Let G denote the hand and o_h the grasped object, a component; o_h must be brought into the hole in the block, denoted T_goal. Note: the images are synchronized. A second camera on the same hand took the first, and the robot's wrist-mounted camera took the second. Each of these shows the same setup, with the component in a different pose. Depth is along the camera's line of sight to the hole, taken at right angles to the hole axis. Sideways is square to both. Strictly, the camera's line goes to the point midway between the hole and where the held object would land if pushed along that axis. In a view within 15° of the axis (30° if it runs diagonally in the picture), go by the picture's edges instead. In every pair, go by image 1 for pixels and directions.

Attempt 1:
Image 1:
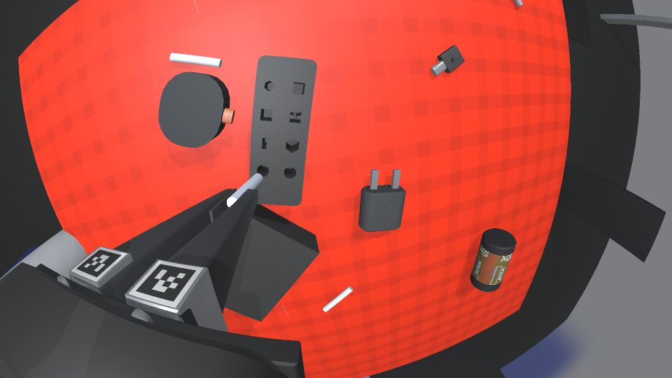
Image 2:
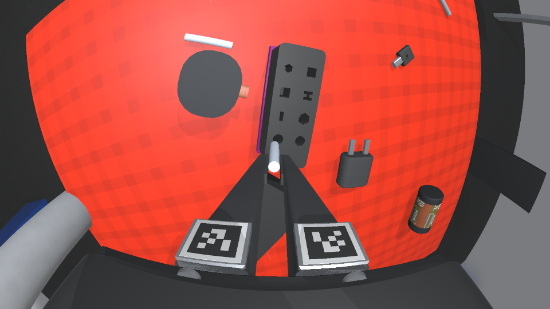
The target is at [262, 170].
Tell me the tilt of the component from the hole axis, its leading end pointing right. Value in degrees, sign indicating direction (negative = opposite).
11
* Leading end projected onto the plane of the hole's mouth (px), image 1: [258, 176]
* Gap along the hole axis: 3.1 mm

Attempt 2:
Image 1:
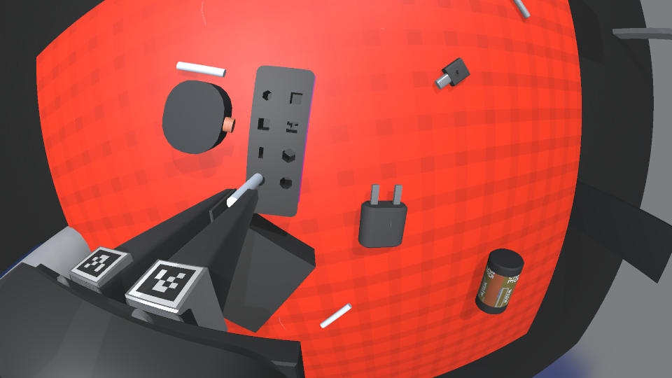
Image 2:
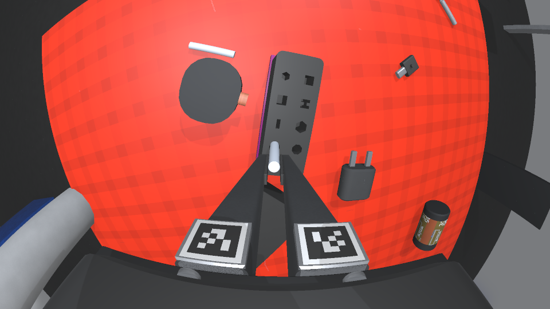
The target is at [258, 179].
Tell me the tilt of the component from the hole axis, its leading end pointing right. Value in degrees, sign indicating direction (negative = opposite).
7
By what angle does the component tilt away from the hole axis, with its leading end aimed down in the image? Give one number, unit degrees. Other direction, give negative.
0
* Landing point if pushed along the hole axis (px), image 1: [258, 177]
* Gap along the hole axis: 1.6 mm

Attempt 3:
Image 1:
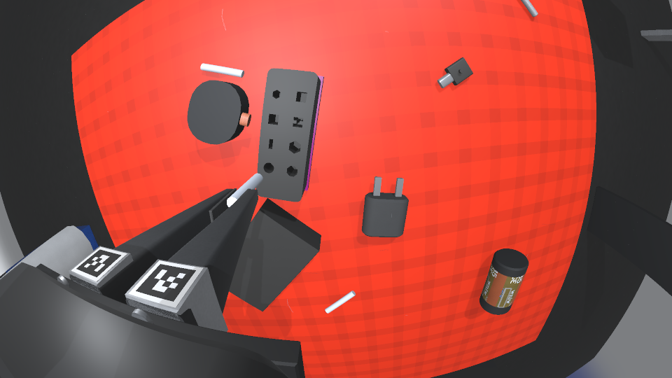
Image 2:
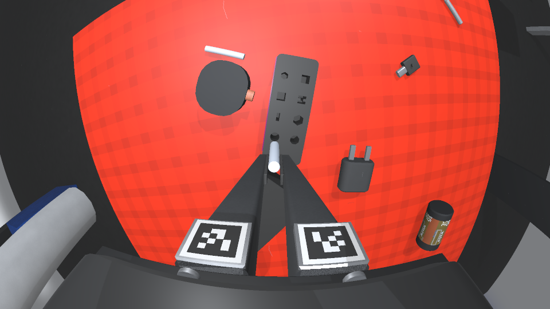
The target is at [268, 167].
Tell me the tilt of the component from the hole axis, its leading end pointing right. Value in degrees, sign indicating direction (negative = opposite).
0
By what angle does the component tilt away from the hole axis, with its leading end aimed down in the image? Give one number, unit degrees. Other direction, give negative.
0
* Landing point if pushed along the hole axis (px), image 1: [268, 167]
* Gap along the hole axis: 29.6 mm

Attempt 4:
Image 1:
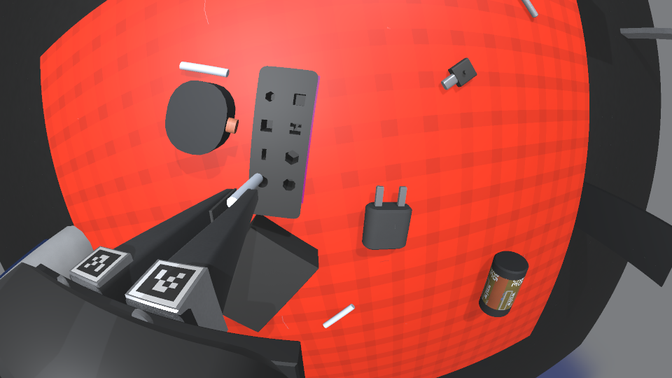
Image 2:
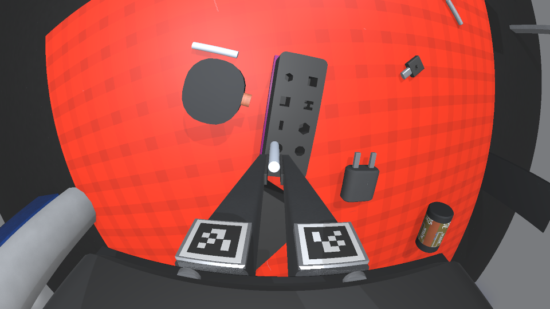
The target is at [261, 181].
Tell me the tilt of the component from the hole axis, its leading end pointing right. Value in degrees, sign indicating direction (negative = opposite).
5
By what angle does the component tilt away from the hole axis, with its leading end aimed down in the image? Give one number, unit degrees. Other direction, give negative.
0
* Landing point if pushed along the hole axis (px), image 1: [258, 178]
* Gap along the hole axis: 0.5 mm

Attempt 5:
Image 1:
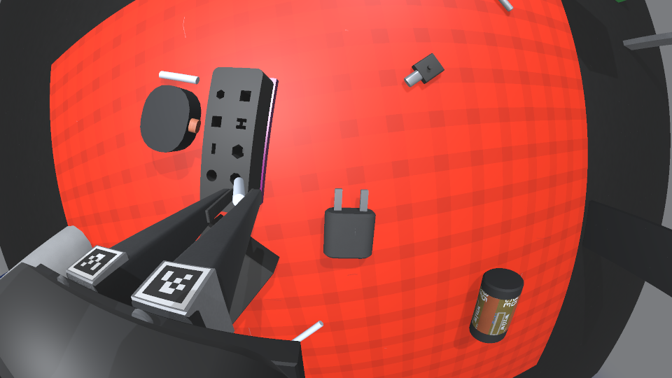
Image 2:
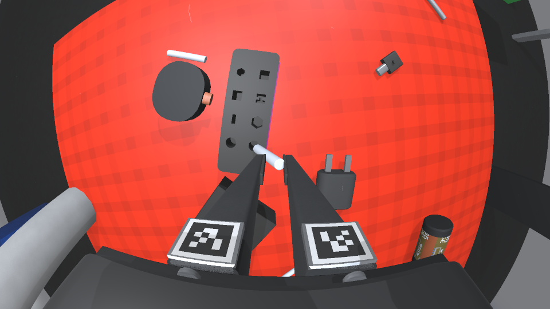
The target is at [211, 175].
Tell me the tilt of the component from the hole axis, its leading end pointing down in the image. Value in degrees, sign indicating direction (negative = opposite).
-9
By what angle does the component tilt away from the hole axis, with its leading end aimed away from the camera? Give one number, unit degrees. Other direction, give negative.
18
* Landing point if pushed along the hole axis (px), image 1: [239, 181]
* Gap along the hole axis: 1.3 mm

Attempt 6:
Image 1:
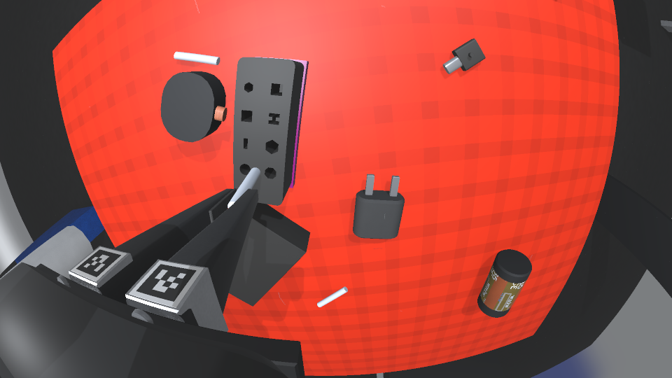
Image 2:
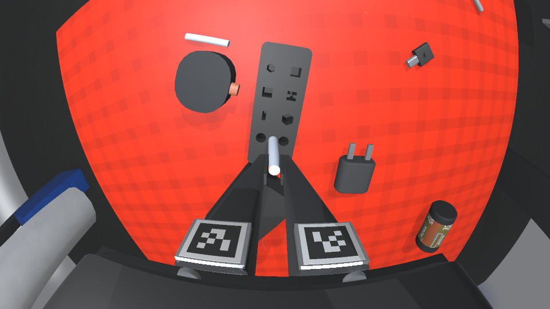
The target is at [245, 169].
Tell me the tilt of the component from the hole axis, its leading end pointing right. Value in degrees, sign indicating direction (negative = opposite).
-4
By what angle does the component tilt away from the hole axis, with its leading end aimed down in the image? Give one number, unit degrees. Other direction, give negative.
-1
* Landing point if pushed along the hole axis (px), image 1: [258, 168]
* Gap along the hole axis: 6.5 mm
